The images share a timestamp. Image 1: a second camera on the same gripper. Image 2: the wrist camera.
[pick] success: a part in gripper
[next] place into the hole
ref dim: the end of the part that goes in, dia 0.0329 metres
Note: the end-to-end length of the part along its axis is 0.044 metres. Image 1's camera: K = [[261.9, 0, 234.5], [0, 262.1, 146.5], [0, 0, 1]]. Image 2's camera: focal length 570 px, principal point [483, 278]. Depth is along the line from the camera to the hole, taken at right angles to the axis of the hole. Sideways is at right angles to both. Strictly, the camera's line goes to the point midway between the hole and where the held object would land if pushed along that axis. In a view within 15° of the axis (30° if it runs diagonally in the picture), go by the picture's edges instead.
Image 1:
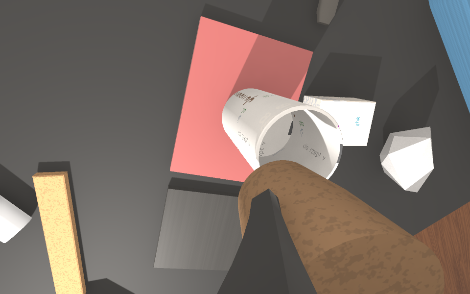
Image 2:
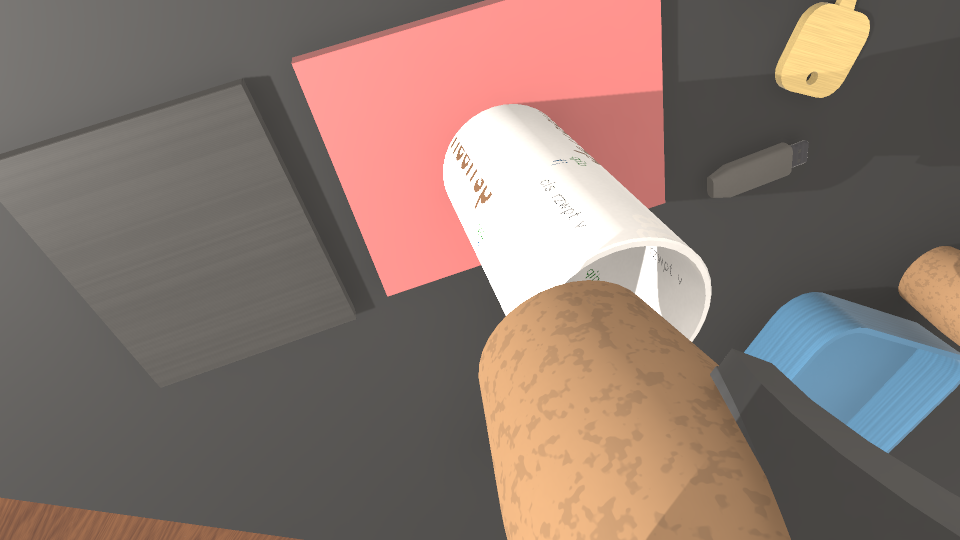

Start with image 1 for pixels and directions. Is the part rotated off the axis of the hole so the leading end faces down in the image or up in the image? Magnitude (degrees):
up, 2°
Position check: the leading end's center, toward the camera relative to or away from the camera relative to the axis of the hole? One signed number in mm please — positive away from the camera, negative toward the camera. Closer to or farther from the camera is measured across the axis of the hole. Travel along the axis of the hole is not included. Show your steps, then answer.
Image 1: leading end at [278, 198], hole at [300, 153]
Image 2: leading end at [568, 358], hole at [621, 325]
Let g be the gap along the axis, d the offset away from image 1's camera, and s the offset downward in image 1
s ≈ 17.3 mm
In image 1 it looks 3.0 mm out along the axis: 0.54 g + 0.83 d - 0.13 s = 3.0
In image 2 it looks -9.3 mm across the axis (right is positive): -0.79 d - 0.61 s = -9.3
Solving: g = 12.2 mm, d = -1.6 mm
Final answer: -1.6
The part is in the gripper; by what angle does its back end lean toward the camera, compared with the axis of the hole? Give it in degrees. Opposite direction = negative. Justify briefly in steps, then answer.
Leading end at [278, 198]
30 mm back along its center line: [321, 262]
If it were straight, that would be at [326, 261]
The difference has a component of 2.3 px toward the camera
At about 3.22 px/mm, that's 2.3 / 3.22 = 0.7 mm
Its back end leans asin(0.7 / 30) = 1° that way, so its leading end points away from the camera
Final answer: 1
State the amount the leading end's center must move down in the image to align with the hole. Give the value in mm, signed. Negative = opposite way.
-17.3
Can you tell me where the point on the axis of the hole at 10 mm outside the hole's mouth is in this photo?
[313, 162]
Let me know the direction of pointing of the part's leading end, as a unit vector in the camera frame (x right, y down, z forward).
[-0.18, -0.30, 0.94]
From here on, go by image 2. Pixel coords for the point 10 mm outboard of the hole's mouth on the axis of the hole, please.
[648, 362]
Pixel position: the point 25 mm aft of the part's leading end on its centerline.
[647, 498]
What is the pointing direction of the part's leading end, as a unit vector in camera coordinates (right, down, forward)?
[-0.24, -0.52, 0.82]
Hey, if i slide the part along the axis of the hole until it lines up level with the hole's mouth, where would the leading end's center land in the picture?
[540, 309]
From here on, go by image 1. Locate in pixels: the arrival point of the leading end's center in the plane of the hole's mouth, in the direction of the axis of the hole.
[266, 183]
